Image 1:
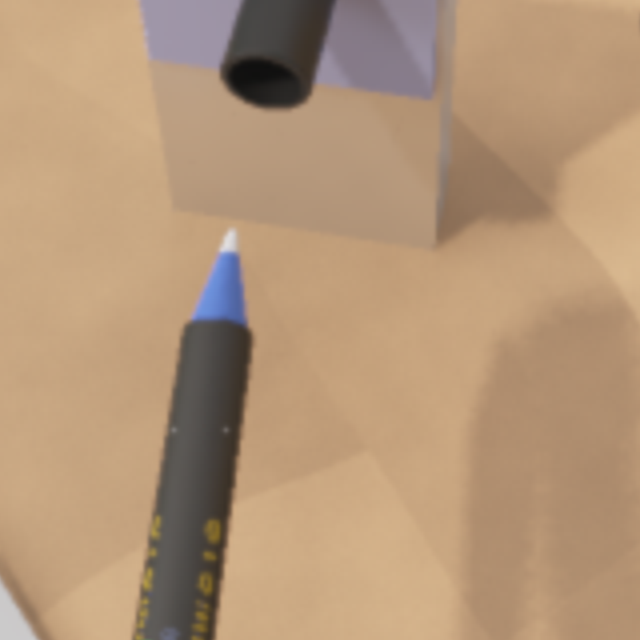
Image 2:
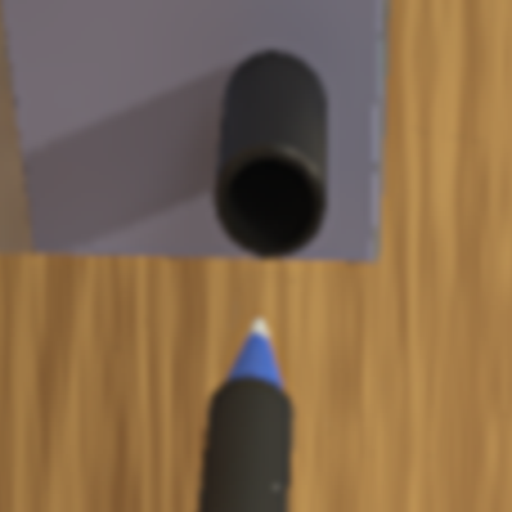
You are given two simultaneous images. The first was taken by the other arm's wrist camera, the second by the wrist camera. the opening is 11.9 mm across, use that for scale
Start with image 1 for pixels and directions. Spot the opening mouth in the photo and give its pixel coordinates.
(265, 82)

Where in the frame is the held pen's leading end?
(233, 231)

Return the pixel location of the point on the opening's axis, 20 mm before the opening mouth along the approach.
(234, 188)

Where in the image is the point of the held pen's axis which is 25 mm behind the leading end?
(209, 391)

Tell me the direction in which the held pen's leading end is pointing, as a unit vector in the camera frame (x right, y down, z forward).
[0.07, -0.77, 0.63]

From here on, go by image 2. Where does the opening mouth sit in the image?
(270, 204)

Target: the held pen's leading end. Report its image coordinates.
(259, 322)

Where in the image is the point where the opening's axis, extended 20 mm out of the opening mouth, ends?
(266, 282)

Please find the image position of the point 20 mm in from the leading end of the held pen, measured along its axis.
(249, 432)

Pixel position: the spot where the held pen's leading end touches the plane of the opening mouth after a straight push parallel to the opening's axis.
(265, 215)

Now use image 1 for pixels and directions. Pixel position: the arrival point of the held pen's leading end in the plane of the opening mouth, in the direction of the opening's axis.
(274, 87)

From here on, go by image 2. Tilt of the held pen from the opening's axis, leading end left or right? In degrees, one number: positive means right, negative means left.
1

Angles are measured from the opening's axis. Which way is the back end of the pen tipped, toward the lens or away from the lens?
Away from the lens

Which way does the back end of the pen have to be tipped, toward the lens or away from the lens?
Toward the lens

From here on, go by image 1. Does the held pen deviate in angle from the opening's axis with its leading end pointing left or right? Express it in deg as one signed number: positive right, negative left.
-7

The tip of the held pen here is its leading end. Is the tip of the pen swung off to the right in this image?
No.
